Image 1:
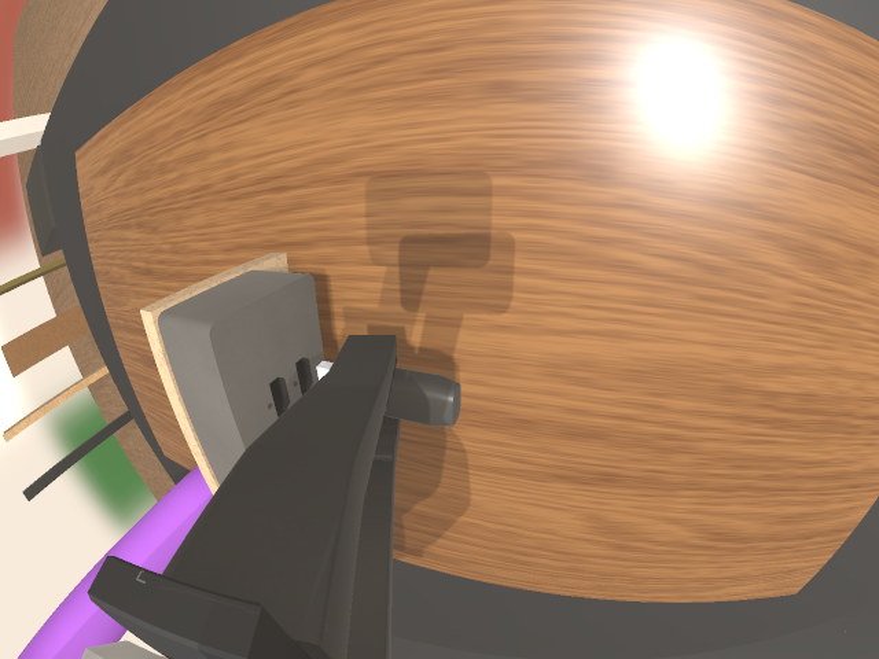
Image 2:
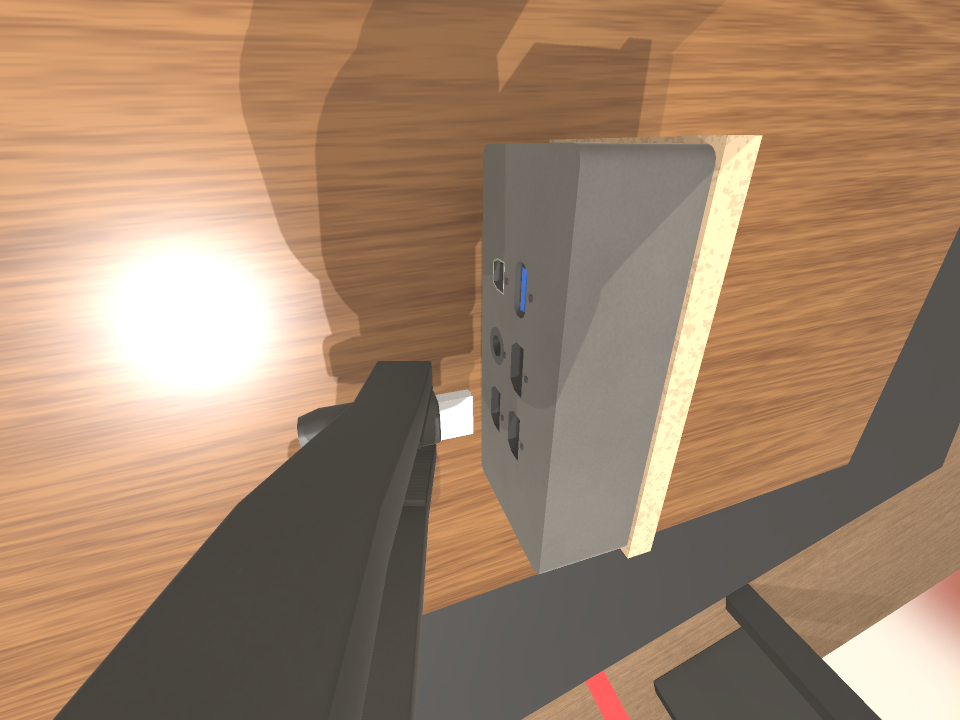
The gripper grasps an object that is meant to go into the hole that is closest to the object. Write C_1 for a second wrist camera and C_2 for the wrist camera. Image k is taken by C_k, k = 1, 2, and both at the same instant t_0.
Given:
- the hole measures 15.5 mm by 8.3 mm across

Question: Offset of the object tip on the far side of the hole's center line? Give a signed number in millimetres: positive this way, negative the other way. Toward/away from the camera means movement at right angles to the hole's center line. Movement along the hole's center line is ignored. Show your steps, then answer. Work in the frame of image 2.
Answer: Image 2: tip at (470, 409), hole at (495, 406)
Image 1: tip at (324, 378), hole at (305, 375)
Let g be the gap along the axis, d the offset away from image 2's camera, and s the offset downward in image 2
s ≈ -0.8 mm
In image 2 it looks 8.6 mm out along the axis: 0.95 g + 0.31 d = 8.6
In image 1 it looks -0.7 mm across the axis (down is positive): -0.96 d - 0.3 s = -0.7
Solving: g = 8.7 mm, d = 1.0 mm
Answer: 1.0
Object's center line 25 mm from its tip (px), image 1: (381, 390)
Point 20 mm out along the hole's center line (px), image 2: (438, 417)
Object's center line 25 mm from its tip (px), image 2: (395, 423)
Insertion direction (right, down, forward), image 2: [0.95, -0.14, 0.29]
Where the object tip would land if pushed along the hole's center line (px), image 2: (494, 404)
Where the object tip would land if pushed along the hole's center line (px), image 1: (306, 373)
